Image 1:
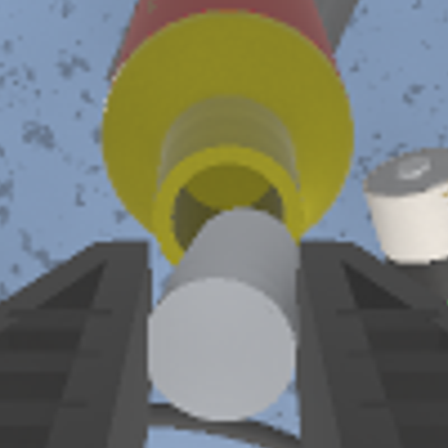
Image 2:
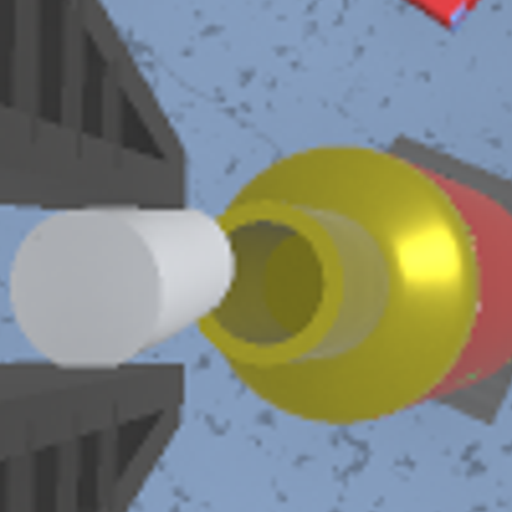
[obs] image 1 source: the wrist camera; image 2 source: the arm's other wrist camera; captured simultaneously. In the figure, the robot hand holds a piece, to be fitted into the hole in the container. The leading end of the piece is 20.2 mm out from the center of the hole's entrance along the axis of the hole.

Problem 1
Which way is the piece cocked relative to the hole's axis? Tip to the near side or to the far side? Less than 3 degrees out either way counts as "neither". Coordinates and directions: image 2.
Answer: neither
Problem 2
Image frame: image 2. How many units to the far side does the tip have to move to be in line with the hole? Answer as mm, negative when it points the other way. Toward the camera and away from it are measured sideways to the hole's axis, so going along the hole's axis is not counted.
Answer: -2.6
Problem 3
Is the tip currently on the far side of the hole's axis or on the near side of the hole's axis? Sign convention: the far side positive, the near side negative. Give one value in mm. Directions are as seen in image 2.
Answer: 2.6
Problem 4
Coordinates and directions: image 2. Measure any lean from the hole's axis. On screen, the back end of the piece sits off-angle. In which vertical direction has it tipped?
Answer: Down
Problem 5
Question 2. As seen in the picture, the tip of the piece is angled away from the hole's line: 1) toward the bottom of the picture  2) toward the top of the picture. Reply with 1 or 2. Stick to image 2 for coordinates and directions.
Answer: 2
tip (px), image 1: [245, 259]
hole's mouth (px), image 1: [228, 218]
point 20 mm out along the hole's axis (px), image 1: [228, 282]
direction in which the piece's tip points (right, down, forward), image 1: [0.11, -0.26, 0.96]
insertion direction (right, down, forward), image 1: [0.00, -0.27, 0.96]
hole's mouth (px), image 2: [263, 282]
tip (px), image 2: [178, 263]
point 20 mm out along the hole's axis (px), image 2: [204, 281]
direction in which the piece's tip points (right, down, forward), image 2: [0.28, -0.12, 0.95]
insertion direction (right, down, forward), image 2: [0.28, -0.01, 0.96]
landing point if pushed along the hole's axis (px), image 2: [240, 267]
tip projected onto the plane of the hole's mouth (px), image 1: [242, 197]
